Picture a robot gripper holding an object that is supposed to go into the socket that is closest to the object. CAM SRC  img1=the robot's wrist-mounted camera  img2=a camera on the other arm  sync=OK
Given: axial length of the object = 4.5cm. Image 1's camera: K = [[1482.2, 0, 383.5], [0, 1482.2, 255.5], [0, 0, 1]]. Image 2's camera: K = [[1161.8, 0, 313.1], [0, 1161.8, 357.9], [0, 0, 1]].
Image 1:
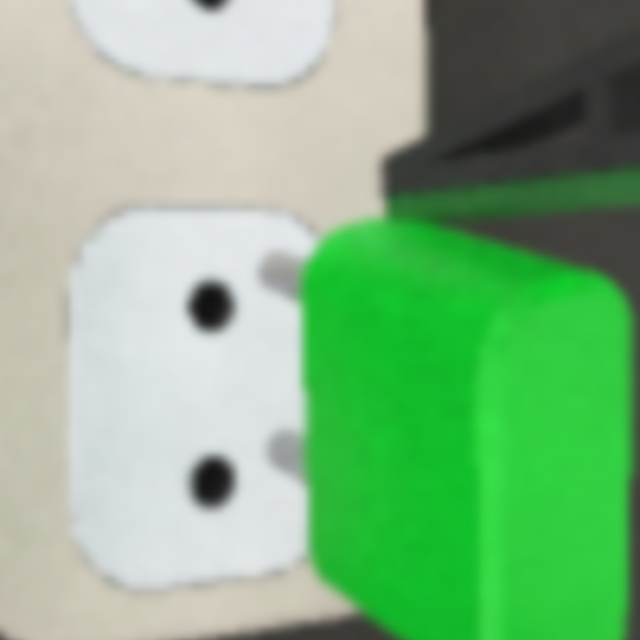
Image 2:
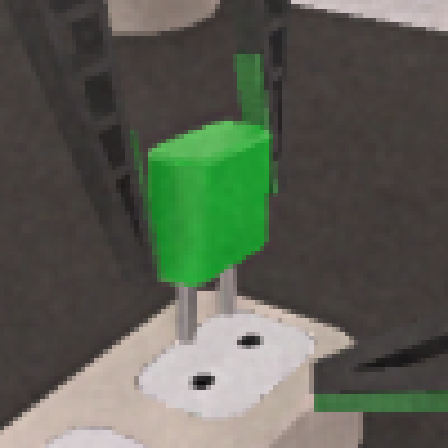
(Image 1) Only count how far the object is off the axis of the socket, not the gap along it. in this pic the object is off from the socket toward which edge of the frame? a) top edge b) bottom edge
a

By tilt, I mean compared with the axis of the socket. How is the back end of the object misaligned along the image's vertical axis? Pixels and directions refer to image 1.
Tilted down

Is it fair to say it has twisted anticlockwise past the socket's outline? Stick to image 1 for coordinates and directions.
Yes

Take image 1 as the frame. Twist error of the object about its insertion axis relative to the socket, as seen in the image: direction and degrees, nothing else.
counterclockwise 10°

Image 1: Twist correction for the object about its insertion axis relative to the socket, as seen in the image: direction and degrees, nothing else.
clockwise 10°

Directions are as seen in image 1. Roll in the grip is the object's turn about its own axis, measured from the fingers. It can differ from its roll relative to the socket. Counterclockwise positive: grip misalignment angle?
+10°

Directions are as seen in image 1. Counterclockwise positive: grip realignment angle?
-10°

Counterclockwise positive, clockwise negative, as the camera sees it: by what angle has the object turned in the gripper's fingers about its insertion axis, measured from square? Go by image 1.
10°
